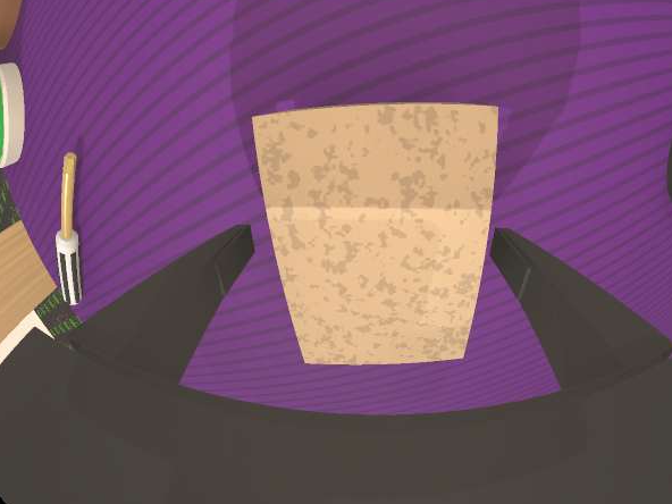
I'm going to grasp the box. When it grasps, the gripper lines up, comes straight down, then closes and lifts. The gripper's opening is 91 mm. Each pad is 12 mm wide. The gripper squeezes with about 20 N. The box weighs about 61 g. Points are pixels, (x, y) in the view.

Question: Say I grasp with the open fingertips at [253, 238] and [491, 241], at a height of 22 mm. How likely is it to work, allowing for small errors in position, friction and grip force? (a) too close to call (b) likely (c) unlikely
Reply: b
